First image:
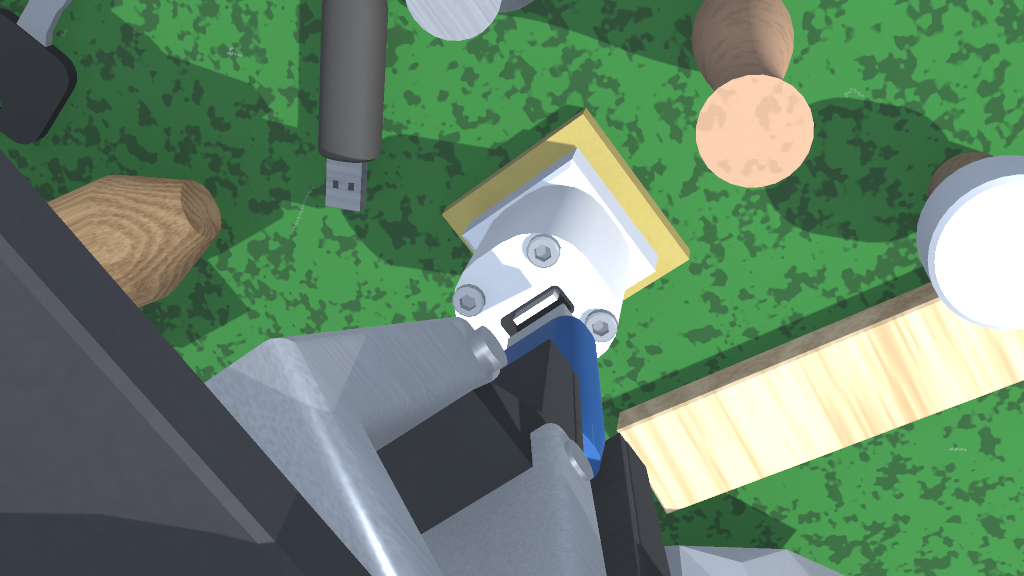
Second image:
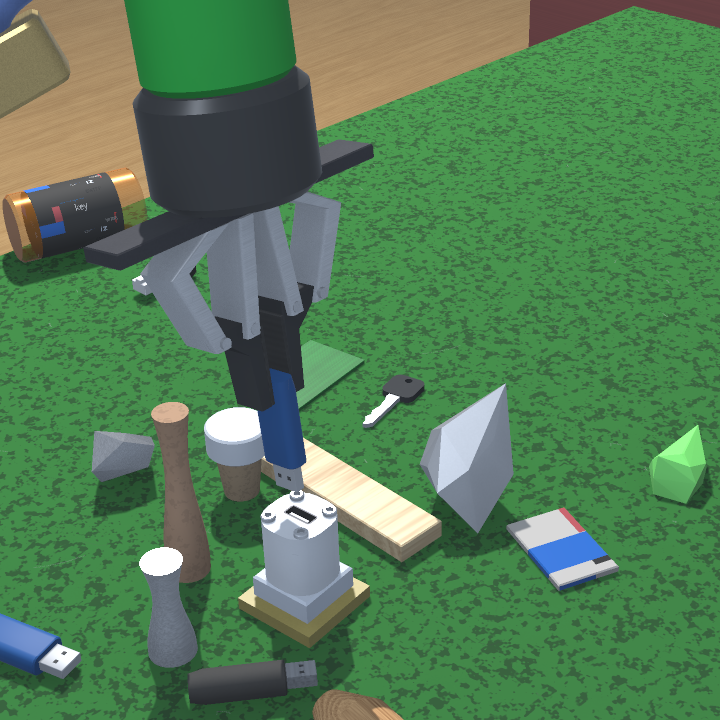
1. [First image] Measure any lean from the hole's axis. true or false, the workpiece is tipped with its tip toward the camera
false

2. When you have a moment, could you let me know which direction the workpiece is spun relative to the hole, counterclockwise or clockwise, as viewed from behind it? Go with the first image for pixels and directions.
Clockwise

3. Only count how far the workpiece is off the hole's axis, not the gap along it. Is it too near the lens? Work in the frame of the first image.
Yes

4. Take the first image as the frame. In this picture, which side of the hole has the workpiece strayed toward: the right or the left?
It has strayed toward the right.

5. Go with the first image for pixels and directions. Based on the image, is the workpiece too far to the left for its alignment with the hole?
No

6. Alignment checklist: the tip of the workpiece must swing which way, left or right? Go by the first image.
right
